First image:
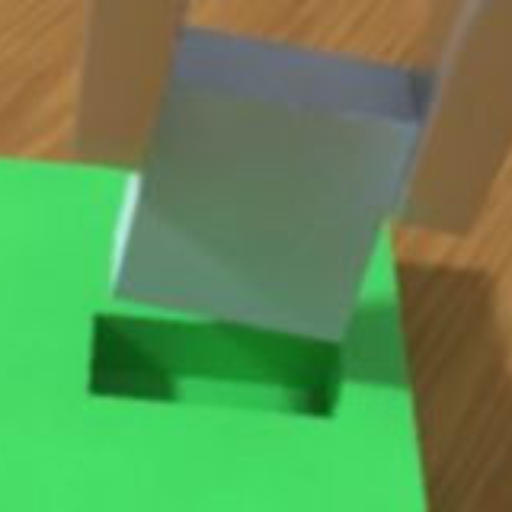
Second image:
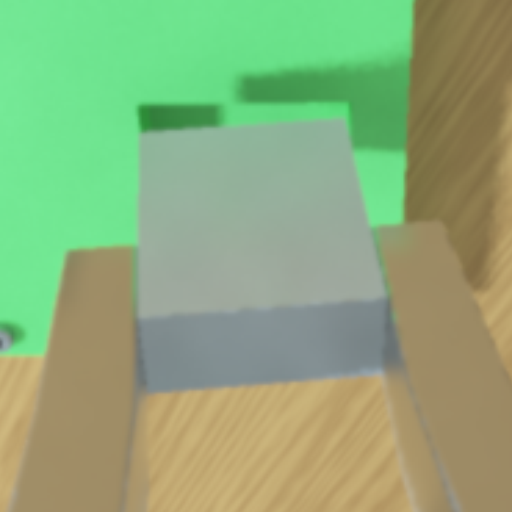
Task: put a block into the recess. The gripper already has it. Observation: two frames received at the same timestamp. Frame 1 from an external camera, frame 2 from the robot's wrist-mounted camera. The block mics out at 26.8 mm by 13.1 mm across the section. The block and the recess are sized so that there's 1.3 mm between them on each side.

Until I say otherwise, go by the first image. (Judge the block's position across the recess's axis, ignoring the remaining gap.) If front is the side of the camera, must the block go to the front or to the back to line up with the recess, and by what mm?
To the front, 4.5 mm.
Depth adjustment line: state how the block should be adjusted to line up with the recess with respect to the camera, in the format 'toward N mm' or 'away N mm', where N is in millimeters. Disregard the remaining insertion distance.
toward 4.5 mm
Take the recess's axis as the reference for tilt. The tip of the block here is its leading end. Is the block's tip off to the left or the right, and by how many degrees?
The left, 7°
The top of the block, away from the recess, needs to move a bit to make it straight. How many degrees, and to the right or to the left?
7° to the left
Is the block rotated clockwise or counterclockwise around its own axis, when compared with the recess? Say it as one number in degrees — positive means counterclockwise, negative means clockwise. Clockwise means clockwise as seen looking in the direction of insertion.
-1
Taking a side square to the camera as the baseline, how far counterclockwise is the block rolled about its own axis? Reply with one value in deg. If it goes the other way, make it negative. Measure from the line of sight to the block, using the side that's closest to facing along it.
10
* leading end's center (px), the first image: [225, 287]
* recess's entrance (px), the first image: [216, 364]
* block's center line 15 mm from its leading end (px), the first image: [257, 183]
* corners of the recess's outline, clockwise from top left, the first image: [93, 312], [339, 335], [346, 420], [87, 394]
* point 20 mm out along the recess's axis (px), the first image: [237, 225]
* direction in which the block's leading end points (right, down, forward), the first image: [-0.14, 0.79, 0.60]
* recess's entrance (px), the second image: [245, 146]
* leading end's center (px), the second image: [243, 162]
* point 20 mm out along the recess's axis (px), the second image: [239, 255]
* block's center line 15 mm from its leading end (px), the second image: [253, 247]
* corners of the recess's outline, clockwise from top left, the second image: [136, 104], [351, 102], [350, 186], [146, 187]
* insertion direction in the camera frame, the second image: [0.05, -0.55, 0.83]
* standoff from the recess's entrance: 8.0 mm
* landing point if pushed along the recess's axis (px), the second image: [245, 122]
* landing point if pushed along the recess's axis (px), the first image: [217, 340]
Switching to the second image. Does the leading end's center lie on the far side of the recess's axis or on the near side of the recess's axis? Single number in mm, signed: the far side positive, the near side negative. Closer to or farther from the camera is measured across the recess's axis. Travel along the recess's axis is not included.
-4.5
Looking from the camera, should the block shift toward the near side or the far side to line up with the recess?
Far side
